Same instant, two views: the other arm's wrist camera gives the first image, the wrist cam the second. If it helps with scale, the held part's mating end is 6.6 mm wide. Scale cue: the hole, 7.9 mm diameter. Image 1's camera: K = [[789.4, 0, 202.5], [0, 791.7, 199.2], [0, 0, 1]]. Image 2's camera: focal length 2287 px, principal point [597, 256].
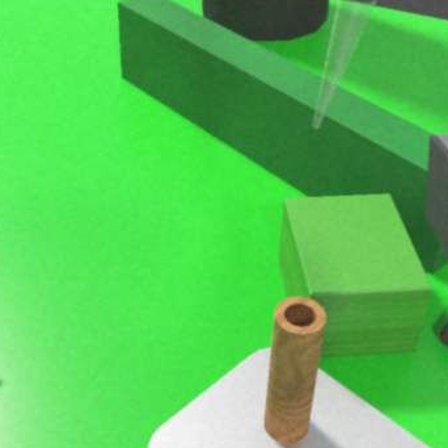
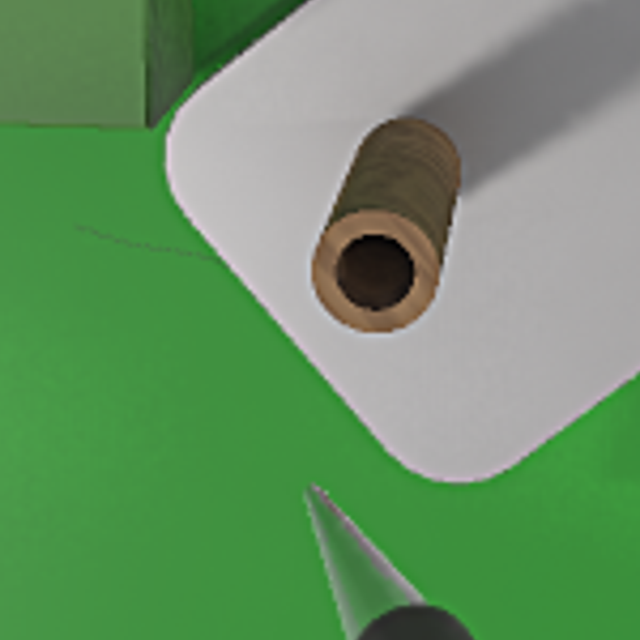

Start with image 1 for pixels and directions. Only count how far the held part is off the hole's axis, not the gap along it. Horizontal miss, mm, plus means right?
-2 mm
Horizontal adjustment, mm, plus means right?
2 mm
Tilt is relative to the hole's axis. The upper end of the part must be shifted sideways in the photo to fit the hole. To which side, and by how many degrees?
Left, 8°
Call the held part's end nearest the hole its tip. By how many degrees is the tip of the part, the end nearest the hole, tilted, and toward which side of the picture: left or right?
8° to the left
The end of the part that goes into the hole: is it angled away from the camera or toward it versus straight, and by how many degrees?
Away from the camera, 15°
